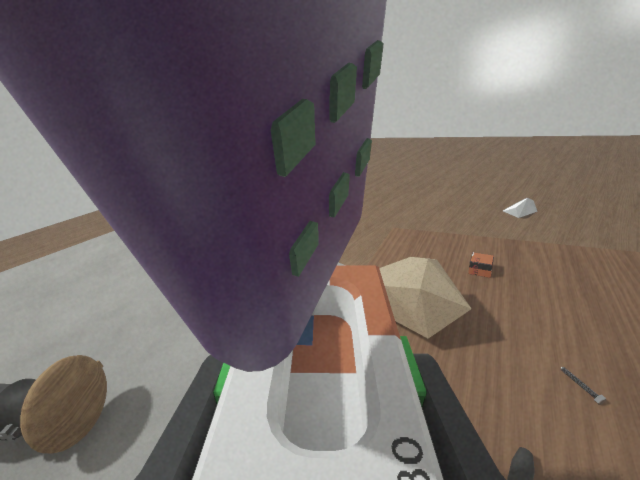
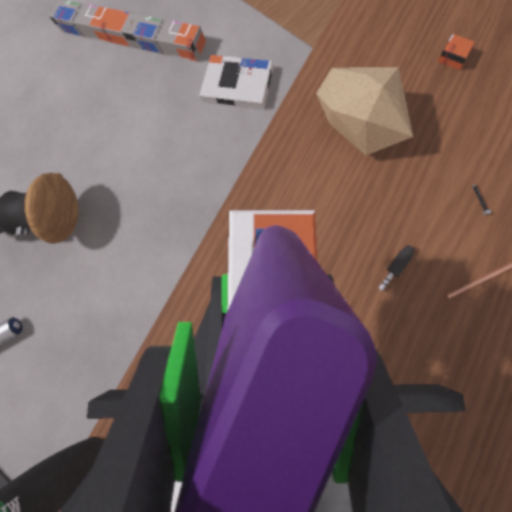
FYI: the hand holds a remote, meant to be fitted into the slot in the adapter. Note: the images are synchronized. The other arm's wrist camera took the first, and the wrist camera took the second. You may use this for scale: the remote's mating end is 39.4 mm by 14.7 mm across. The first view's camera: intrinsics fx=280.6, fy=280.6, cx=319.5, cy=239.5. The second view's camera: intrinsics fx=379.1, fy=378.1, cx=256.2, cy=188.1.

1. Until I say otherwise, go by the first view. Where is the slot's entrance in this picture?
[323, 338]
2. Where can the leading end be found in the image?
[295, 262]
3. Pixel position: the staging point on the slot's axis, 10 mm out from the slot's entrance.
[323, 301]
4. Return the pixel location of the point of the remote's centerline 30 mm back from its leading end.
[271, 72]
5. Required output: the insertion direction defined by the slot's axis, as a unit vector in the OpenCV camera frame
[0.00, 0.88, 0.48]
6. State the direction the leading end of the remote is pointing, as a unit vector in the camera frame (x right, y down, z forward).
[0.02, 0.69, 0.72]
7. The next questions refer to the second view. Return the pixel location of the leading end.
[263, 281]
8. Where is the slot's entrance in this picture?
[275, 284]
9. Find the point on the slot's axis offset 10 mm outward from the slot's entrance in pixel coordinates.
[277, 282]
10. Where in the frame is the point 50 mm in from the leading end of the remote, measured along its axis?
[265, 345]
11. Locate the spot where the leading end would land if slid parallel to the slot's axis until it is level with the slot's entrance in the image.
[262, 284]
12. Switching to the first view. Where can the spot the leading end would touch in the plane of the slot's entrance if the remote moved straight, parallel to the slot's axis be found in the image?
[299, 338]
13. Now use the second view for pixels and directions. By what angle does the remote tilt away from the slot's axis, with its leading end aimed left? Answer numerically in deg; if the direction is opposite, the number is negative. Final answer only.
-1
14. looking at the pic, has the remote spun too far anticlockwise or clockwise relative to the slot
clockwise
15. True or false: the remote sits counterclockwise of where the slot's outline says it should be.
False.
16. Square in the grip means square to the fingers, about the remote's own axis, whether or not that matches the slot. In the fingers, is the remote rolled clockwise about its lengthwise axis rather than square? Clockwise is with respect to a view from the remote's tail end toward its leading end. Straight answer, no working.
Yes
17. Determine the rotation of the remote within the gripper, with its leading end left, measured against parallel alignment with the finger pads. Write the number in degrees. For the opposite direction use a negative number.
0
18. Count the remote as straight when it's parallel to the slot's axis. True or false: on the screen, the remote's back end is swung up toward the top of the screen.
False
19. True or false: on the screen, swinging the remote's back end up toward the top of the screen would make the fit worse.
False
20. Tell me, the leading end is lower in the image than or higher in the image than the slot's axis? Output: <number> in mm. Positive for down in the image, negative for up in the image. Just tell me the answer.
0
